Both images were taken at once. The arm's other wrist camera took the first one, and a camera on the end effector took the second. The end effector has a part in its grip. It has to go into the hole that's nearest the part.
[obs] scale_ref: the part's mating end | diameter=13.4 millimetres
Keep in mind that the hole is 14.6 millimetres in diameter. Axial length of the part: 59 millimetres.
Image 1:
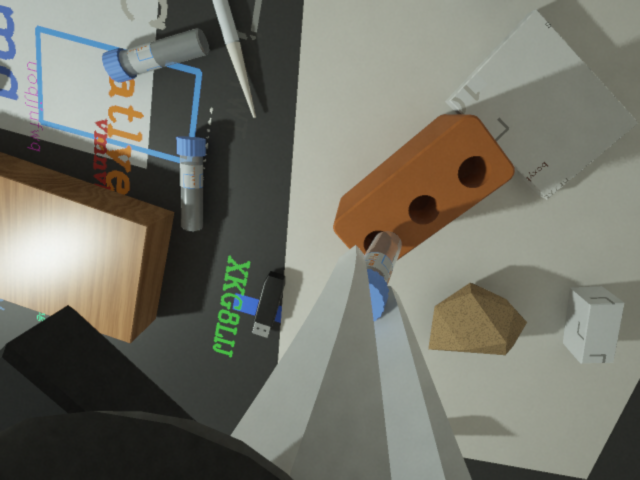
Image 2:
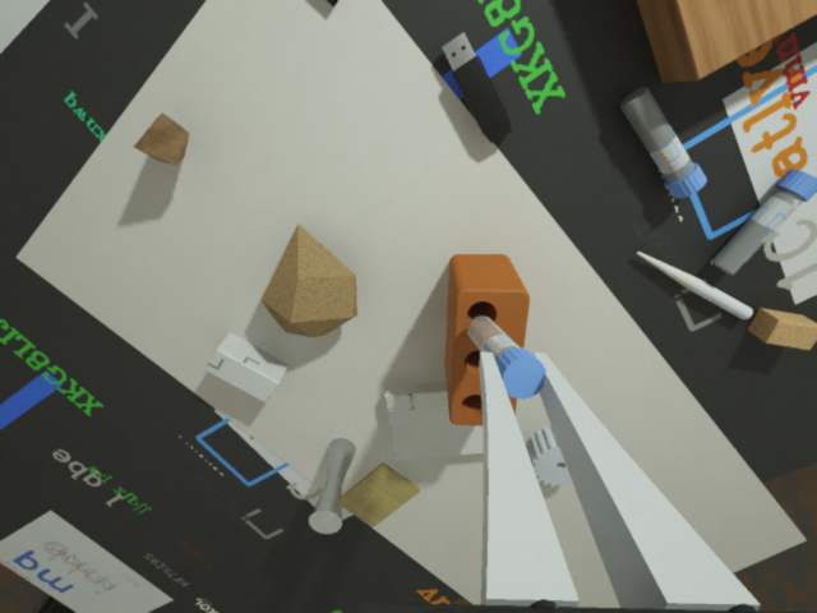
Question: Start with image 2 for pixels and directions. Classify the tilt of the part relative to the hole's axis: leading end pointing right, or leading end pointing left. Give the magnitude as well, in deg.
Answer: 10.8 degrees left
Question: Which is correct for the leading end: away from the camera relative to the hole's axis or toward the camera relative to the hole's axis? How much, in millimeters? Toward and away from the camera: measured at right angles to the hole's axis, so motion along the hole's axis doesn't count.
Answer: 4.4 mm away
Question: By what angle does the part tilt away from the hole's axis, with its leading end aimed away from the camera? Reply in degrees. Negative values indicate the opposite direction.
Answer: +7.1
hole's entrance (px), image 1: [378, 244]
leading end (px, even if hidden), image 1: [387, 243]
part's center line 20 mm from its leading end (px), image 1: [380, 259]
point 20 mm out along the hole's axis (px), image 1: [379, 259]
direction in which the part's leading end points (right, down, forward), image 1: [0.33, -0.33, 0.88]
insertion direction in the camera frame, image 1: [0.12, -0.34, 0.93]
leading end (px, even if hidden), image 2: [480, 328]
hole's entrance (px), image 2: [482, 314]
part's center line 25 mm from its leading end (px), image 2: [496, 346]
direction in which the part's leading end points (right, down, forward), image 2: [-0.12, -0.26, 0.96]
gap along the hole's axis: 5.5 mm
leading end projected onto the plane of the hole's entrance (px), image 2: [479, 323]
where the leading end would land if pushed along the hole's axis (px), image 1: [387, 239]
